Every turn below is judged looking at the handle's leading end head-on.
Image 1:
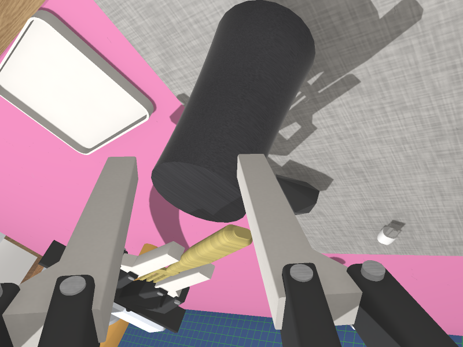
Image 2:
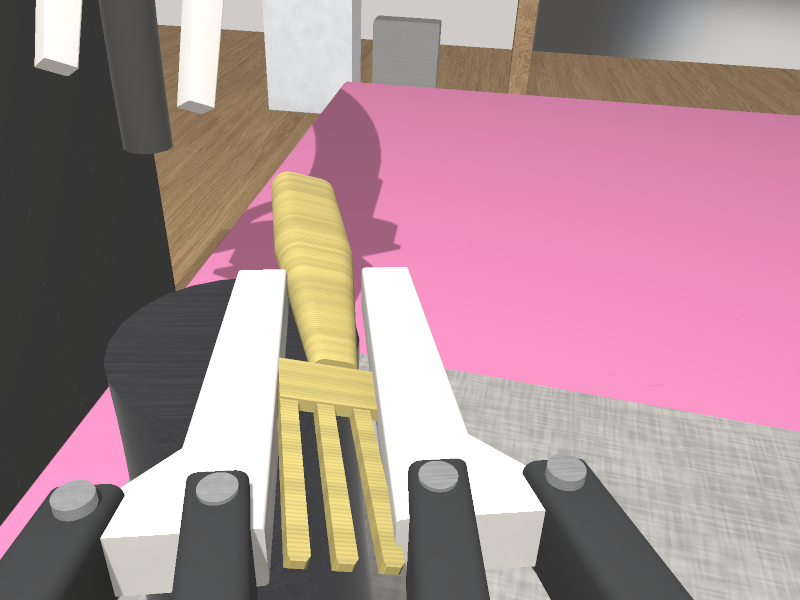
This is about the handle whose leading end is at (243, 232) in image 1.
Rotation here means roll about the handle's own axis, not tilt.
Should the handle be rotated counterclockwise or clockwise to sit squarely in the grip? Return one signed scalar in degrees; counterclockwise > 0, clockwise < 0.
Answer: -16

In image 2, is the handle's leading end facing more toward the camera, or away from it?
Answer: away
